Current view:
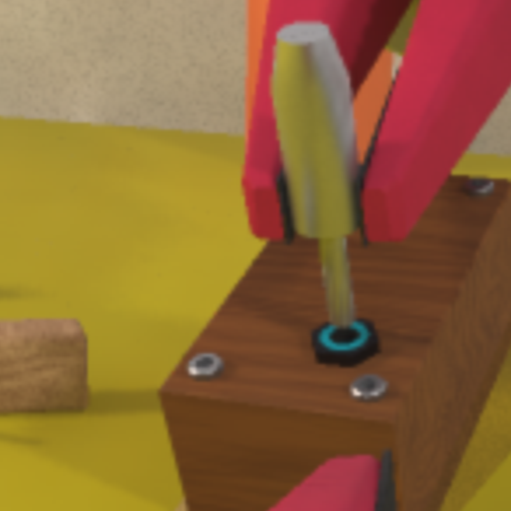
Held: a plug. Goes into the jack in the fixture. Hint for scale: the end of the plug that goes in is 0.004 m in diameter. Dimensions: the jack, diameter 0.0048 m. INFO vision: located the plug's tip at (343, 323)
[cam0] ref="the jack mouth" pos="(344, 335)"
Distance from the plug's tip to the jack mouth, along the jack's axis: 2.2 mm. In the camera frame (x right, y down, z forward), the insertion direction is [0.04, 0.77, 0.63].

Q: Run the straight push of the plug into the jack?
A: Yes. It's lined up and straight, so push it straight in.
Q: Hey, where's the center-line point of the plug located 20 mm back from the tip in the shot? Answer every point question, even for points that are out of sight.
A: (327, 207)
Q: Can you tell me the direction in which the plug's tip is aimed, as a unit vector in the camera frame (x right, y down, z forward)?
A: [0.04, 0.77, 0.63]
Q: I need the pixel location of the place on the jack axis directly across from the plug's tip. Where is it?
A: (342, 324)
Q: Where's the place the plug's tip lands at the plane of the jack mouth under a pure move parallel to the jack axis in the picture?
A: (344, 334)
